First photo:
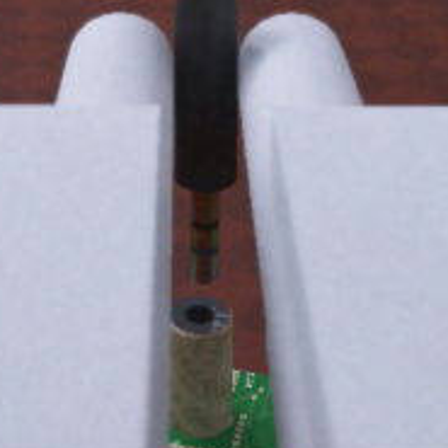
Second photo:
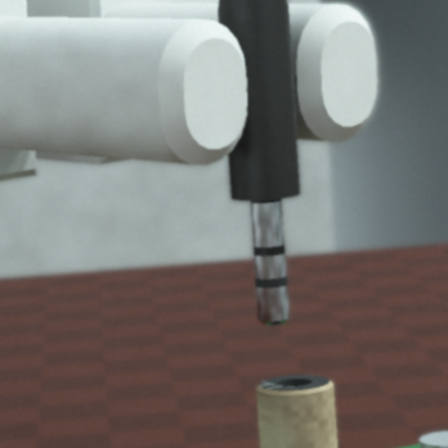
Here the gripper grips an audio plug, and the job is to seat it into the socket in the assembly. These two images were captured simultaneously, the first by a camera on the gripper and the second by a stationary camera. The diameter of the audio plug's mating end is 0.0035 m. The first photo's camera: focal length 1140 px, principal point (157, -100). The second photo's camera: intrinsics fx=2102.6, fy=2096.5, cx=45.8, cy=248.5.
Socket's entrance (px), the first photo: (199, 314)
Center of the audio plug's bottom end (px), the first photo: (204, 278)
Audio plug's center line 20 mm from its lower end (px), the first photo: (205, 131)
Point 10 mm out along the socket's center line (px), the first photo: (200, 245)
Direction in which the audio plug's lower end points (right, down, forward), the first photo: [0.01, 0.96, 0.27]
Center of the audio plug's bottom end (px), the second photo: (274, 323)
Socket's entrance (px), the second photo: (294, 382)
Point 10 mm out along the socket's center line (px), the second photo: (288, 293)
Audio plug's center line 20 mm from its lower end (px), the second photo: (261, 141)
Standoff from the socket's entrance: 6.6 mm
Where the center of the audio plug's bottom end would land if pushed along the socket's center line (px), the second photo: (278, 381)
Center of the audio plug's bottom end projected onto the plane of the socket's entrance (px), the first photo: (204, 324)
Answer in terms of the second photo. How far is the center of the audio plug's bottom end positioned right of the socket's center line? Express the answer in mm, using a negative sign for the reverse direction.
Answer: -1.8
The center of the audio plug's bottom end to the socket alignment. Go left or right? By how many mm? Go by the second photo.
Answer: 1.8 mm right
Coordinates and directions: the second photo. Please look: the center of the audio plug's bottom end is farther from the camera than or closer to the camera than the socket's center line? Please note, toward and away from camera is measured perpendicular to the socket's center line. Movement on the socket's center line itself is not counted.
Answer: Farther
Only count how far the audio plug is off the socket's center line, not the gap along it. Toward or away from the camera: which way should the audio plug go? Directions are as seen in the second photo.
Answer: Toward the camera
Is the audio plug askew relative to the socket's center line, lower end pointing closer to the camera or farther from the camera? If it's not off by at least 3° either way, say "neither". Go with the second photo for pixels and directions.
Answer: neither
